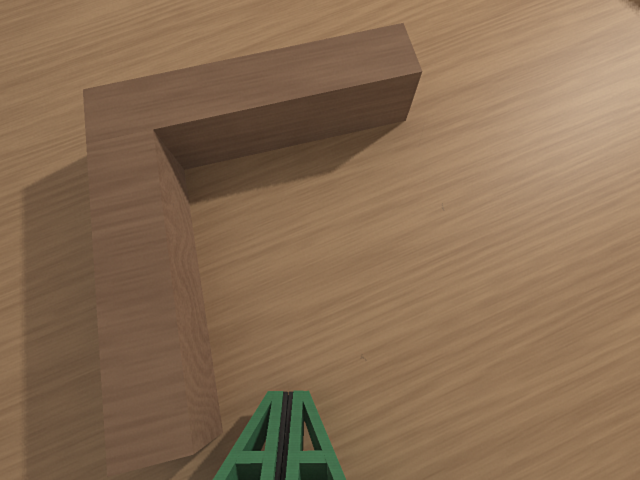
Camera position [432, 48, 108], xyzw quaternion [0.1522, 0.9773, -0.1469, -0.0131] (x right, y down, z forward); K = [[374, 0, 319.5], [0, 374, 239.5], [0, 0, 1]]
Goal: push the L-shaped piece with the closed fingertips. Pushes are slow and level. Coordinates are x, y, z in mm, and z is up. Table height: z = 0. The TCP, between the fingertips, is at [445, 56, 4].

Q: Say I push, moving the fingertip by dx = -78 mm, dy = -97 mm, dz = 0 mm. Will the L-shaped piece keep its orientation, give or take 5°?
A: No.

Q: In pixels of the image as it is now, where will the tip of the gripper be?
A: [426, 38]

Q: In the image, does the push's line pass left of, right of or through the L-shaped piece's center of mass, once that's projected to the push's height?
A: Right of it
